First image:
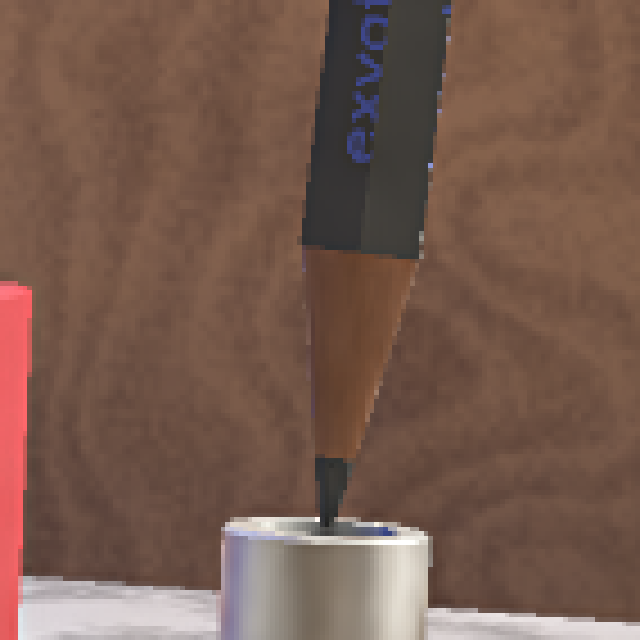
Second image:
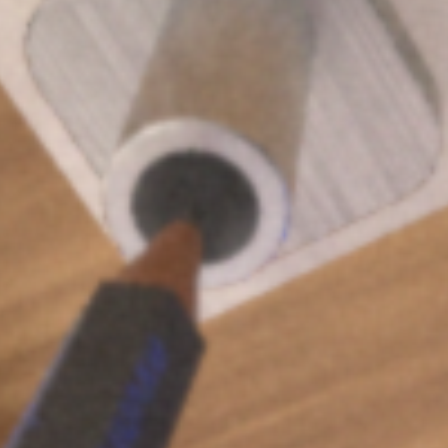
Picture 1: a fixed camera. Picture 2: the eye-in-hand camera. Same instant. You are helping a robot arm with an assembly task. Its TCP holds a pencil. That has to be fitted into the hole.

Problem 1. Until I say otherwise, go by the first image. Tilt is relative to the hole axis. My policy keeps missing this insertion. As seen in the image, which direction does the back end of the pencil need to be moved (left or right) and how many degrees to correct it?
Left, 4 degrees
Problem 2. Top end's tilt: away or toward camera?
away
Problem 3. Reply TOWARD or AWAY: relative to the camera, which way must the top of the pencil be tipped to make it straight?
TOWARD
